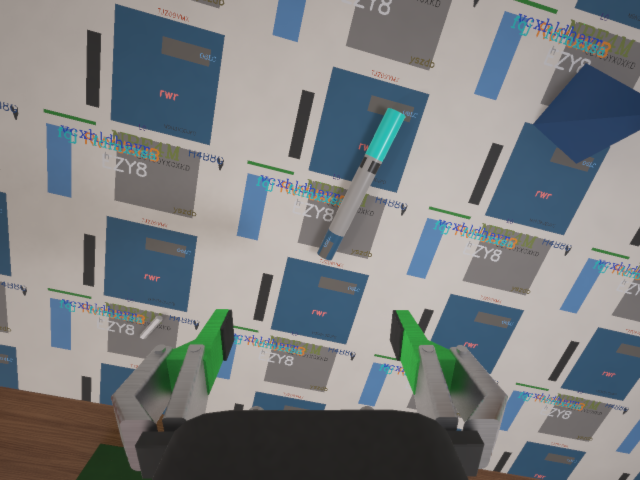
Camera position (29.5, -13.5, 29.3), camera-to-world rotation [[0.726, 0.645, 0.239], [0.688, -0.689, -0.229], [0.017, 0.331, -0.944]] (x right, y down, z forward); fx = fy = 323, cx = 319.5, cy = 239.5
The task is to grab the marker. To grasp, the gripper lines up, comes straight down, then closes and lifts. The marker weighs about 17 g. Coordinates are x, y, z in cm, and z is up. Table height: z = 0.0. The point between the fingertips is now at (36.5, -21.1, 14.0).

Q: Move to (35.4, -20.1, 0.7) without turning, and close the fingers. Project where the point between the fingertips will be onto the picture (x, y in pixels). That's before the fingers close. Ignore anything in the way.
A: (311, 227)

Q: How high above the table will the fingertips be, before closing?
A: 0.7 cm

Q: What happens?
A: It's held firmly, and lifts cleanly.
